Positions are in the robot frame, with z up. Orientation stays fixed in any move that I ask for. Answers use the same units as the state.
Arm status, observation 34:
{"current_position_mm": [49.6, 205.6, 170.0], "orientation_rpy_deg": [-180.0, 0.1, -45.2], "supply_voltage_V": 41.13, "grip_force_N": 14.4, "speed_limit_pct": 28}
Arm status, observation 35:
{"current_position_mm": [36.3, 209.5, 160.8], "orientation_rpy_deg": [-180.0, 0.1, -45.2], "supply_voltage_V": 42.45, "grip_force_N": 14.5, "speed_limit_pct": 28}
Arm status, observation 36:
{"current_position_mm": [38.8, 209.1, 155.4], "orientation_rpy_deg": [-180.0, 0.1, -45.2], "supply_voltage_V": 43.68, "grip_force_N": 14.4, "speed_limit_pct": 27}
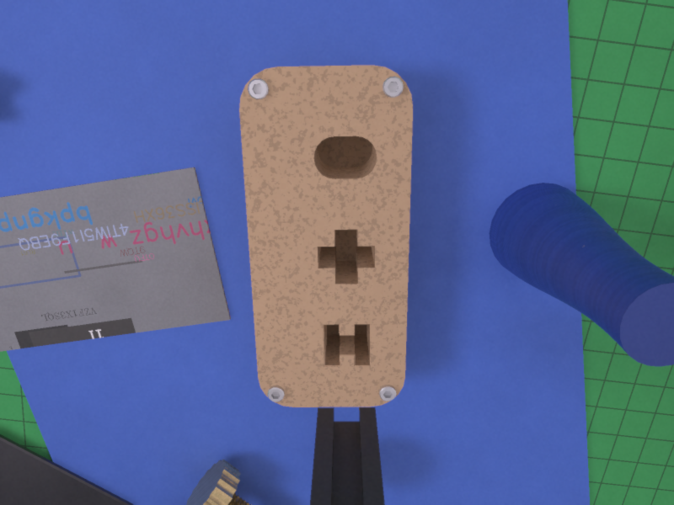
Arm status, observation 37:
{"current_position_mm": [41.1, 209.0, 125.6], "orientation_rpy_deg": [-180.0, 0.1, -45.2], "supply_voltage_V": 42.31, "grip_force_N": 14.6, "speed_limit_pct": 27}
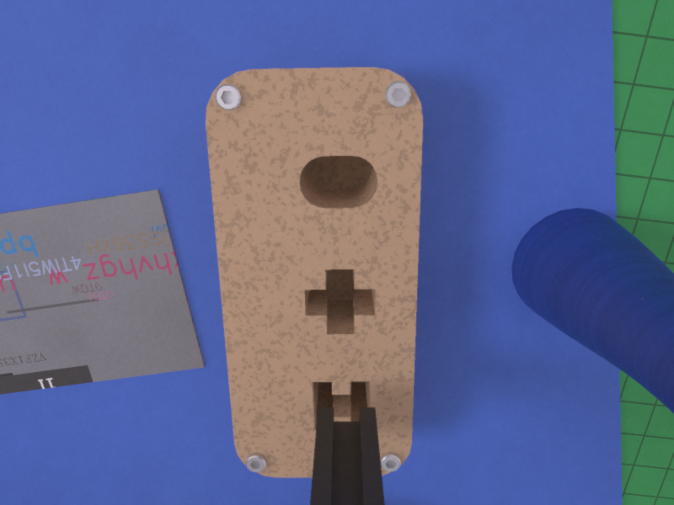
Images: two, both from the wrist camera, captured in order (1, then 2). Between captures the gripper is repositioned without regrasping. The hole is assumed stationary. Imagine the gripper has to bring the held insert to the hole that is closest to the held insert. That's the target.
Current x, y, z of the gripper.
[41.1, 209.0, 125.6]
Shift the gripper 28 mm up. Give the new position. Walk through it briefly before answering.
Now at [41.1, 209.0, 125.6]
Move by [0.0, 0.0, 28.0]
x: 41.1 + 0.0 = 41.1
y: 209.0 + 0.0 = 209.0
z: 125.6 + 28.0 = 153.6
Final answer: [41.1, 209.0, 153.6]
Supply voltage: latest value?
42.31 V
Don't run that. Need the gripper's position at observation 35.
[36.3, 209.5, 160.8]
